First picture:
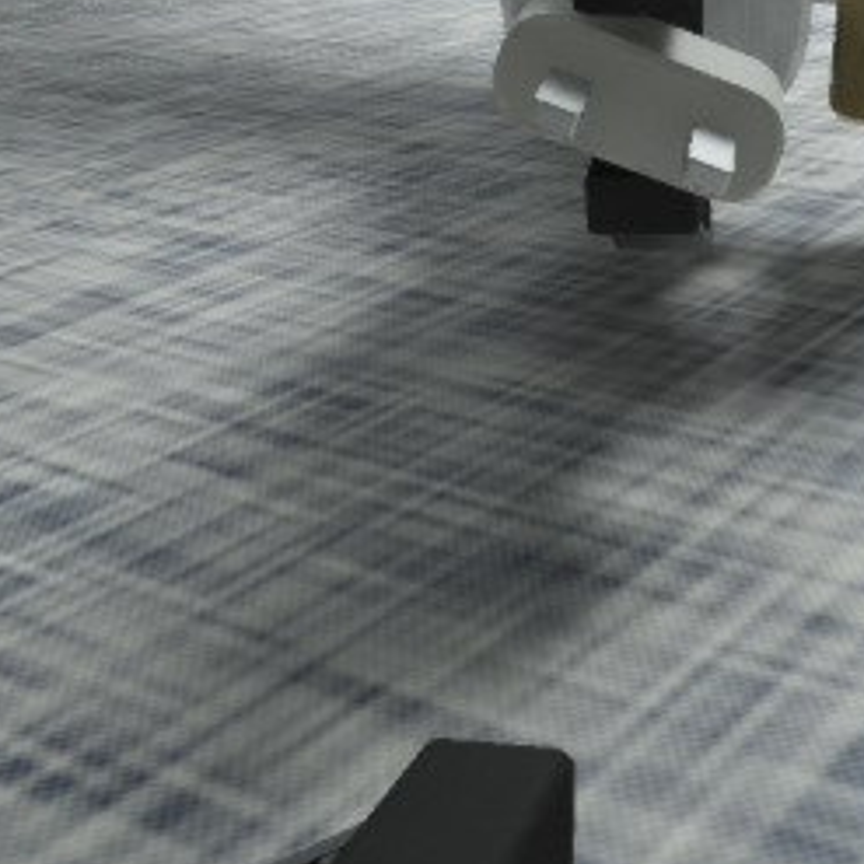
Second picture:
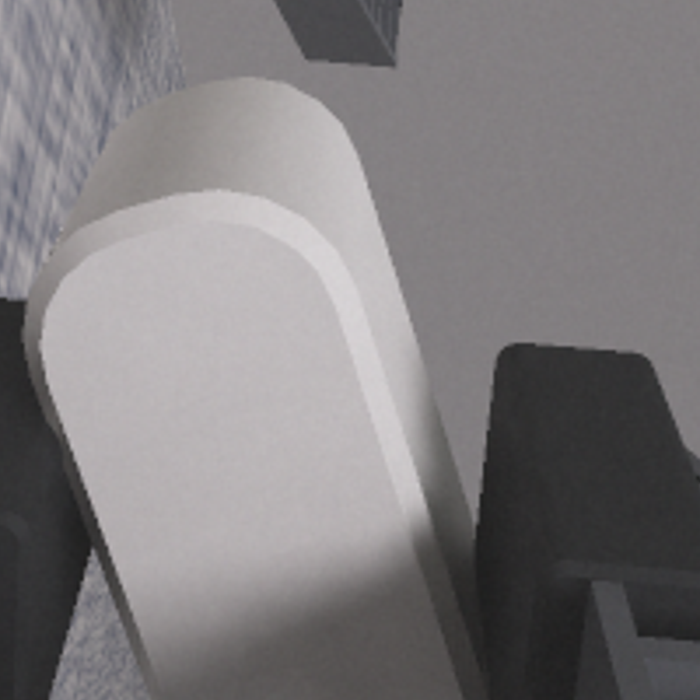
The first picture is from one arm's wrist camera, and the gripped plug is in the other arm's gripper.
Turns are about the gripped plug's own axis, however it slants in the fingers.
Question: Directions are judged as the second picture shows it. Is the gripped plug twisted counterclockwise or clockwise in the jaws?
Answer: counterclockwise
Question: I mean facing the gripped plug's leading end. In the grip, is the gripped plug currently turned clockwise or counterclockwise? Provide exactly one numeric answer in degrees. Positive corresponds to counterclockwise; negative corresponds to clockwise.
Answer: -21
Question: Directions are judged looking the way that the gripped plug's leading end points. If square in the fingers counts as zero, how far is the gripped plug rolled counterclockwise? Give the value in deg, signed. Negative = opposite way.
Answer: 21
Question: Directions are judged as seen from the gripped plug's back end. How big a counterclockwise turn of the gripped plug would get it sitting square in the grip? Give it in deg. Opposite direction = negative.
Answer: -21
